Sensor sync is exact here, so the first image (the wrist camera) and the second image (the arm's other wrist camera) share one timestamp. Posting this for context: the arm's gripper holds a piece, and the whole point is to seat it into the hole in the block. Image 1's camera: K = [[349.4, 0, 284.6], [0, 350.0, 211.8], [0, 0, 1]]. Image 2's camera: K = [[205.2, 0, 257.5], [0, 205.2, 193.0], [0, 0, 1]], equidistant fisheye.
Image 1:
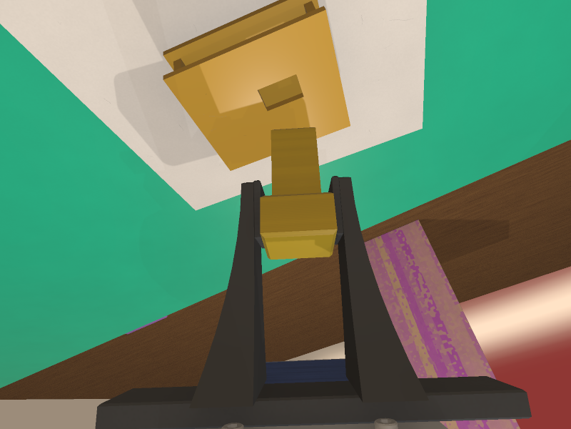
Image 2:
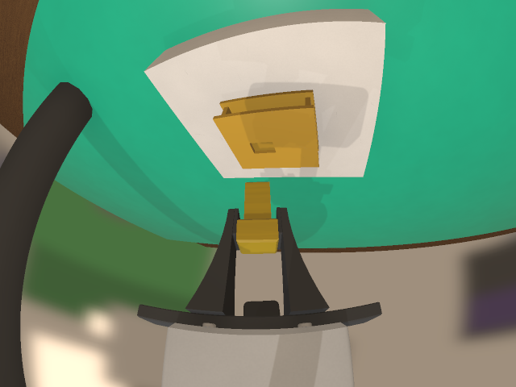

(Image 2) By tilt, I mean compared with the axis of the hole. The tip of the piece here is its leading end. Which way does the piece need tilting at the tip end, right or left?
Right

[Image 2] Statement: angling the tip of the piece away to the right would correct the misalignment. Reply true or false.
true

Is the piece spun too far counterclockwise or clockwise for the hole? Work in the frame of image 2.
Clockwise

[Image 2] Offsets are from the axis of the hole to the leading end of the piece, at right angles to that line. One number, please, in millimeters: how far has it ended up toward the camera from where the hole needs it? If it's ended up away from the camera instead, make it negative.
-3.3 mm

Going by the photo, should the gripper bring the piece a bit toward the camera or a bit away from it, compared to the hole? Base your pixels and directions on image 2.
A bit toward the camera, 3.3 mm.

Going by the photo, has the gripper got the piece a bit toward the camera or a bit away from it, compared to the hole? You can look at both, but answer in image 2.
A bit away from the camera, 3.3 mm.

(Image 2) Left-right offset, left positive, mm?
-1.1 mm

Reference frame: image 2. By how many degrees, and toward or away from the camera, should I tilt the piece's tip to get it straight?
9 degrees, toward the camera.
